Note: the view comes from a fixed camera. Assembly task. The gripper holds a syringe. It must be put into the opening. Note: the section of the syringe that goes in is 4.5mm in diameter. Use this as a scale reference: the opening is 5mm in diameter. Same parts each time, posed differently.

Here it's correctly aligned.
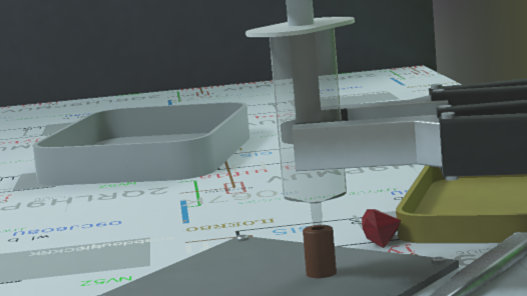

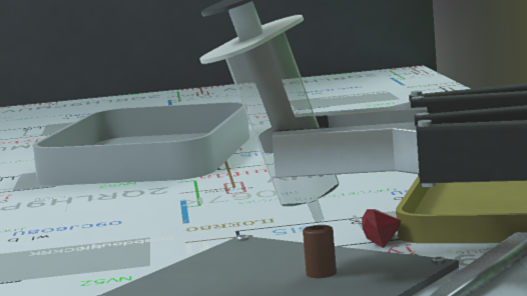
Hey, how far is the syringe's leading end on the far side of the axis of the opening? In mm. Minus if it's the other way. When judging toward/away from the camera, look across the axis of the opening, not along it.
7.3

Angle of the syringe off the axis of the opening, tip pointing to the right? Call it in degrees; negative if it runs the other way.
15

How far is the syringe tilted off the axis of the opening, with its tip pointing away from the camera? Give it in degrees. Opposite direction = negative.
3

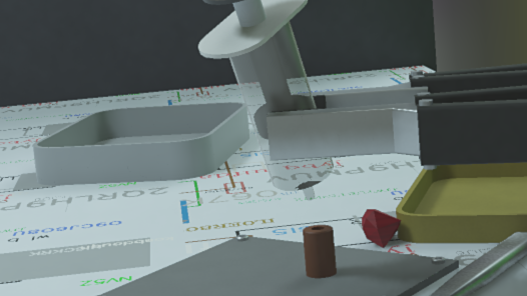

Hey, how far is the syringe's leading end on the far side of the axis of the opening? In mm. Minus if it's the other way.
1.1

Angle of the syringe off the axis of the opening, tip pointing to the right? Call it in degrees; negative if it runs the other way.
11

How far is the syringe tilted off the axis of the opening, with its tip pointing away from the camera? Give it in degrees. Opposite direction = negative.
18

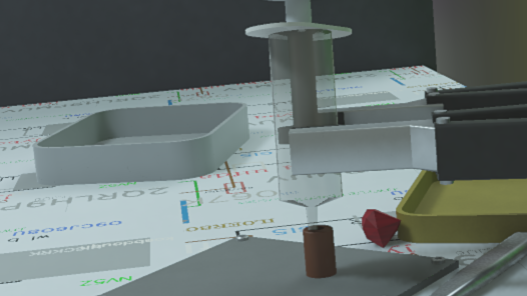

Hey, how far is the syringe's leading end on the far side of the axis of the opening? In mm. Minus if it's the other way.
-3.1

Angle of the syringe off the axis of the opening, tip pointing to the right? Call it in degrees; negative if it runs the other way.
-1

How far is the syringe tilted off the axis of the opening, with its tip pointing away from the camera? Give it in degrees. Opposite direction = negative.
-13

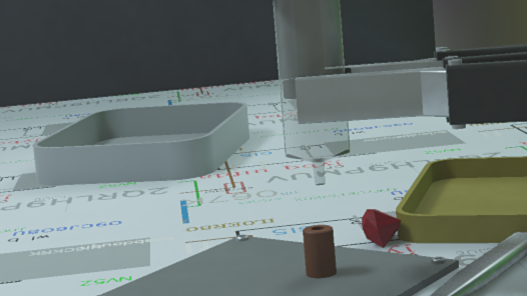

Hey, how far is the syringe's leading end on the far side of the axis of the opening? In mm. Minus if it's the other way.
-9.3

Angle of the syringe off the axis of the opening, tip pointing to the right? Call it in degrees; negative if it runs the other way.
0

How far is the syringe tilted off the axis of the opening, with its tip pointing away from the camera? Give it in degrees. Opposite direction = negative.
-3

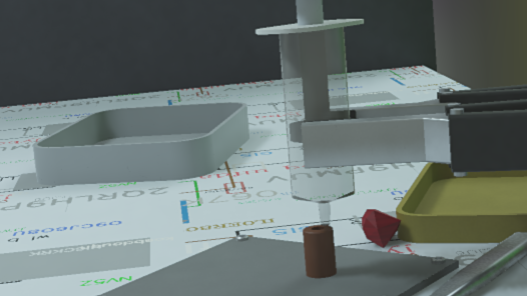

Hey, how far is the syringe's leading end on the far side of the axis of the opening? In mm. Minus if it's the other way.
-0.2

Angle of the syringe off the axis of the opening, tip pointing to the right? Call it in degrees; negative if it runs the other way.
0

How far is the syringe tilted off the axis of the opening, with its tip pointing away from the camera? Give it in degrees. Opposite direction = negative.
-2

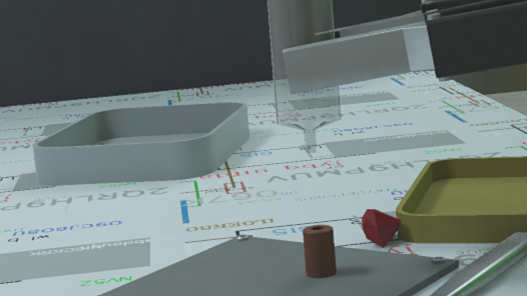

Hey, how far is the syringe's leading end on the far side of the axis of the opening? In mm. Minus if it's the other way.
-2.4

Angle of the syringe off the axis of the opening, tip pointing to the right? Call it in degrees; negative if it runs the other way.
0

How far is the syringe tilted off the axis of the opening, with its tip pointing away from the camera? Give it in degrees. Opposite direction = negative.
-11

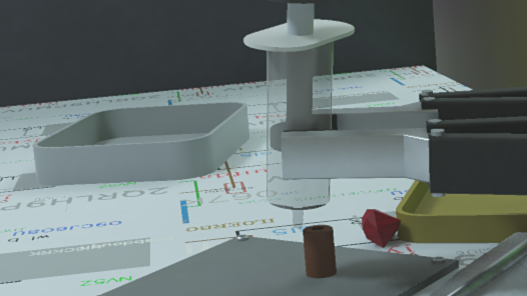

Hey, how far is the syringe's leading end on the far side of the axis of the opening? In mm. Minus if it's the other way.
3.0

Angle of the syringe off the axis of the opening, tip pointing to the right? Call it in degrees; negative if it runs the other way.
-5

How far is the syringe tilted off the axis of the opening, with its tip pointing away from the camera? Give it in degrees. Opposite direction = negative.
8
